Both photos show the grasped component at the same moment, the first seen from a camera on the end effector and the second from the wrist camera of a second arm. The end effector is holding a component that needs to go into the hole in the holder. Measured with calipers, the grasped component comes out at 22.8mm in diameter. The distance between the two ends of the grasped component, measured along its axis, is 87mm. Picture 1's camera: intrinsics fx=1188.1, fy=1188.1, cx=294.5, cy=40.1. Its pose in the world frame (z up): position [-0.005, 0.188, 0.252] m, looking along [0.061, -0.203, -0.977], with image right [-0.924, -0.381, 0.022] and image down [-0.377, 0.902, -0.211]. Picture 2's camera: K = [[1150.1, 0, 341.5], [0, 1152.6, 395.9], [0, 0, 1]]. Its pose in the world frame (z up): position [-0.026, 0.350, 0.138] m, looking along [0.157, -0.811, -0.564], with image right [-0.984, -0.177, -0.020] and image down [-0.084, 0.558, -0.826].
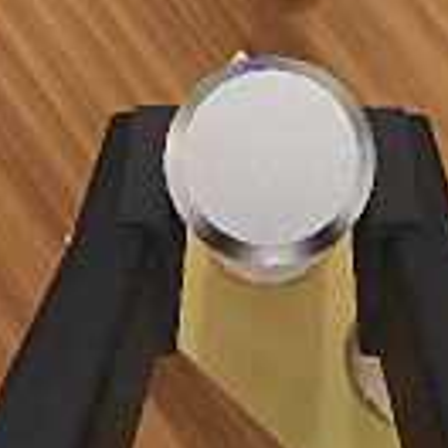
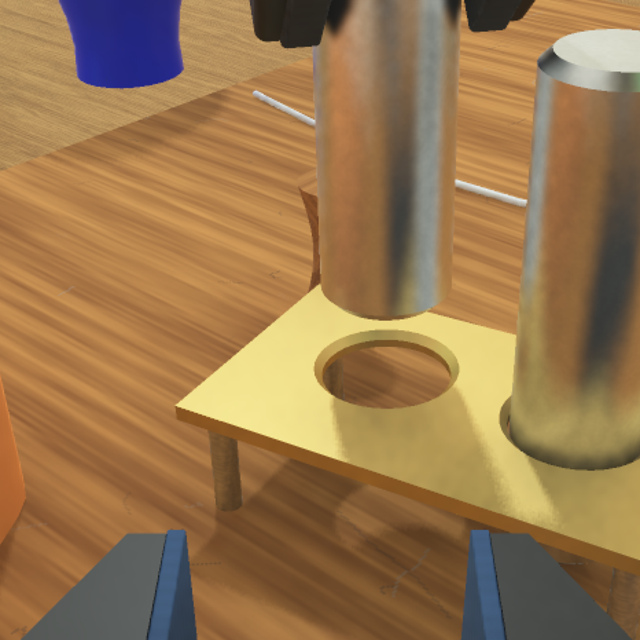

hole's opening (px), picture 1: (269, 224)
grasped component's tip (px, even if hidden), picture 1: (269, 219)
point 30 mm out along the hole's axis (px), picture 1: (269, 213)
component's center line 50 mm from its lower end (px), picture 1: (269, 190)
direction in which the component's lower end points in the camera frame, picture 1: [-0.02, 0.22, 0.97]
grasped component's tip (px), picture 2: (386, 293)
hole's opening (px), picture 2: (386, 366)
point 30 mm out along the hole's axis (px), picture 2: (386, 216)
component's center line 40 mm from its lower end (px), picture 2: (386, 66)
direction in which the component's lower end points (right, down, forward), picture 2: [0.02, 0.83, 0.55]
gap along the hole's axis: 15.2 mm
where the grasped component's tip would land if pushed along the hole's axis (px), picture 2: (386, 367)
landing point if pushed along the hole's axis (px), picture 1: (269, 224)
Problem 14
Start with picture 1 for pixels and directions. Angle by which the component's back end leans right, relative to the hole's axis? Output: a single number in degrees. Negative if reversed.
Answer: 0
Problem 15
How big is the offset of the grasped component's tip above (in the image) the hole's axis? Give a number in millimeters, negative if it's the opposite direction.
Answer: 0.0
